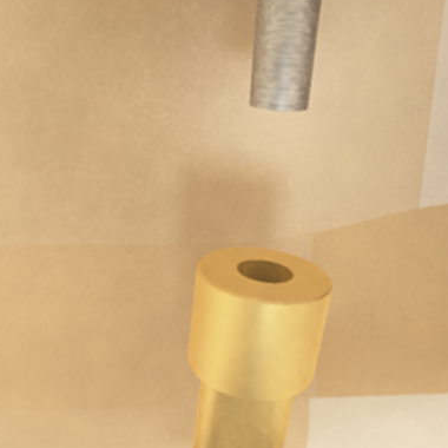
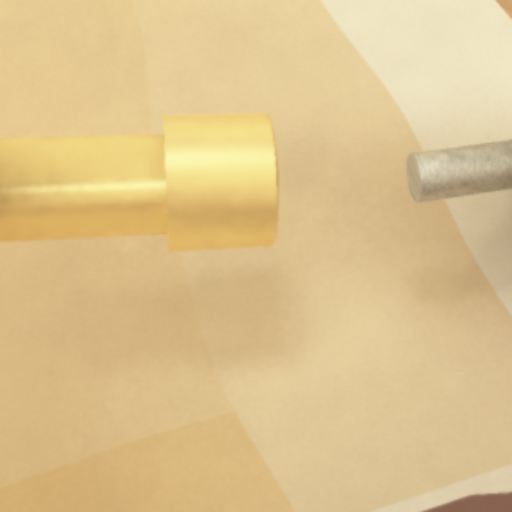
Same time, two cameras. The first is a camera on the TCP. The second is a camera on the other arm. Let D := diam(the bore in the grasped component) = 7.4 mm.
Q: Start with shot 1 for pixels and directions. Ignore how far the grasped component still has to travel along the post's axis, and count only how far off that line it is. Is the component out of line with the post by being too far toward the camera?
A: Yes
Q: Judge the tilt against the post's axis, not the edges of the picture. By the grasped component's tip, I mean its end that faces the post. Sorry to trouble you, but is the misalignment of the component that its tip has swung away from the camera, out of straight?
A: Yes
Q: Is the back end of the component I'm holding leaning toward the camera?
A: Yes.
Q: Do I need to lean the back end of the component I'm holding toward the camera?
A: No.
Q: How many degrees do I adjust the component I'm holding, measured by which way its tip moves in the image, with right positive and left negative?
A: -3.0°
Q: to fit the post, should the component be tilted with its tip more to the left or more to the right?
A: left
